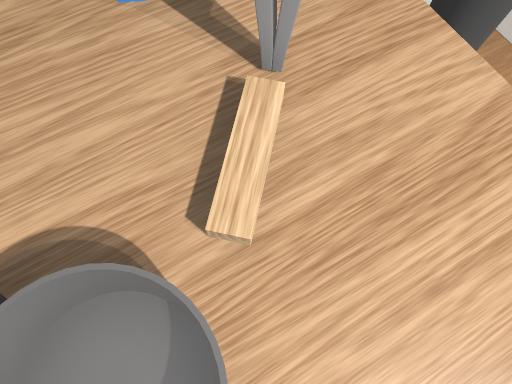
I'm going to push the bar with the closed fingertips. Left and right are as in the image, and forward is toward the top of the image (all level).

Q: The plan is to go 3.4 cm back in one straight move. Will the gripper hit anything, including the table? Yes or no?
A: Yes
